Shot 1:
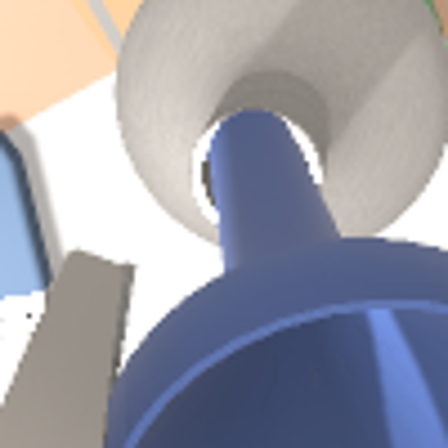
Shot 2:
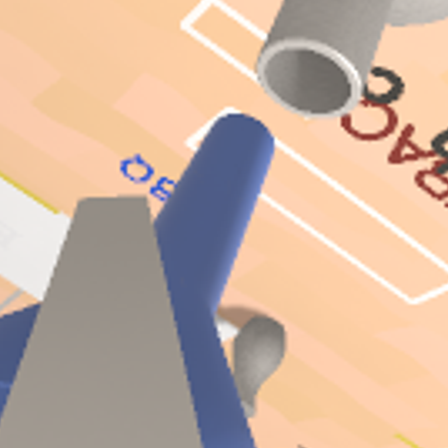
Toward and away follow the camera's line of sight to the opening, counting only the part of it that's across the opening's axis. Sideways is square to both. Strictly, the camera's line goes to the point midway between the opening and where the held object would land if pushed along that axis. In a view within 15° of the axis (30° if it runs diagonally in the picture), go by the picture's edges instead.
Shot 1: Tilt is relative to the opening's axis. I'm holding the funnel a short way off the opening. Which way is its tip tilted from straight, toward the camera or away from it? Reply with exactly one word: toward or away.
toward
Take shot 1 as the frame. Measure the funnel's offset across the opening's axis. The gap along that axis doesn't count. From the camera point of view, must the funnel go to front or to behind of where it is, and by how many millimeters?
To behind, 7 mm
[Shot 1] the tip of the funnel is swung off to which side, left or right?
left
